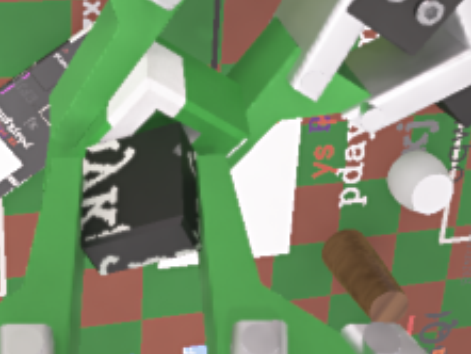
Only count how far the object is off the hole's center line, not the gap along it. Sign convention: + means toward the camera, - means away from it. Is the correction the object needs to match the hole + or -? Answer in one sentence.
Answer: The correction is -.
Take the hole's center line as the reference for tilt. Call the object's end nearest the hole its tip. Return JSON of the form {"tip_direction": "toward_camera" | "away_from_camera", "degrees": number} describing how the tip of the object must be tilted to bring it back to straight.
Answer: {"tip_direction": "away_from_camera", "degrees": 2}
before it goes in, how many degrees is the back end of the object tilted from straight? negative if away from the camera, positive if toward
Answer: -2°
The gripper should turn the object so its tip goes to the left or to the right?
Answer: So the tip goes to the left.
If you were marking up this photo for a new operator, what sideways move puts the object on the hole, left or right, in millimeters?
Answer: Right, 1.1 mm
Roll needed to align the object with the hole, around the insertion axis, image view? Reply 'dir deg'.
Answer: ccw 32
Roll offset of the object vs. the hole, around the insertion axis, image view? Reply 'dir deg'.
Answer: cw 32
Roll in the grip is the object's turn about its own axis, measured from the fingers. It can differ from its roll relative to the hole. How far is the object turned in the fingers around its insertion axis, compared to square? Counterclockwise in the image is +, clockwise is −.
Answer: 22°
